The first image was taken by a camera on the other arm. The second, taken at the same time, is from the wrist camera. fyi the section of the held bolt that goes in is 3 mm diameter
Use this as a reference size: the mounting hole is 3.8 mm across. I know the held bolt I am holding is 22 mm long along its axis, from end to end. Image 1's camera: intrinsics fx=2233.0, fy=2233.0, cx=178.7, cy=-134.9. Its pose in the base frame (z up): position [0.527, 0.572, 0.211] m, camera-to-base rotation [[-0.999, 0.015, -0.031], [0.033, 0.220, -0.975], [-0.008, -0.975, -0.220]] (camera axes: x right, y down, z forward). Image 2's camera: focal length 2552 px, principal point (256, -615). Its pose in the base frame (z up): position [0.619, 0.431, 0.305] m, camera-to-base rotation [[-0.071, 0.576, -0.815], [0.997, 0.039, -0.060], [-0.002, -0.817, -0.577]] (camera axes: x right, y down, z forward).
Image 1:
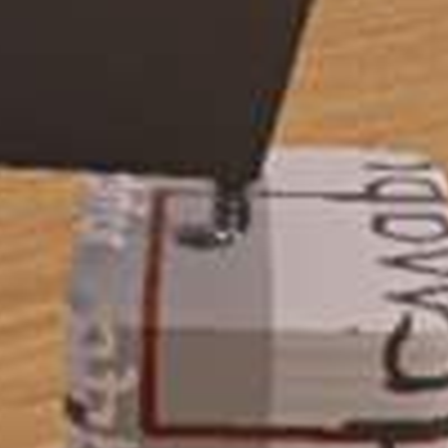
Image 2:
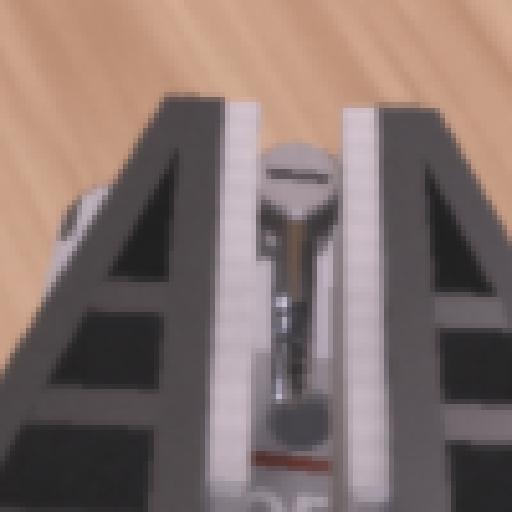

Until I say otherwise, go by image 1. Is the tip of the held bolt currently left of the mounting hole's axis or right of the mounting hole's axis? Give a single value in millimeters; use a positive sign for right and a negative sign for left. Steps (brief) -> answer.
Tip at (232, 229), mounting hole at (202, 236)
Gap along the axis ≈ 0.1 mm
Pushed straight in, it lands at (232, 231)
Its miss has a component of 29.8 px right
Scale that way ≈ 14.47 px/mm
Offset = 29.8 / 14.47 = 2.1 mm
Answer: 2.1
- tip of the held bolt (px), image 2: (292, 388)
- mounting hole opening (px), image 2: (303, 419)
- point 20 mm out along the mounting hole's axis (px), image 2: (308, 223)
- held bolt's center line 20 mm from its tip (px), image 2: (297, 192)
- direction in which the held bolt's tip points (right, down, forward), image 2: [-0.01, 0.83, 0.56]
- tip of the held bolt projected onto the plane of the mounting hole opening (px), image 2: (292, 390)

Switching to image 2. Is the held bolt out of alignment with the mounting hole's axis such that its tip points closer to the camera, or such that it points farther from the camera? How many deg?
0°

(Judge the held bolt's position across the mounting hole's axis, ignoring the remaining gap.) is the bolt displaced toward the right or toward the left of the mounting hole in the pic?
toward the left

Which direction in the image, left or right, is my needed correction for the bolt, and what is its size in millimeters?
Right, 0.8 mm
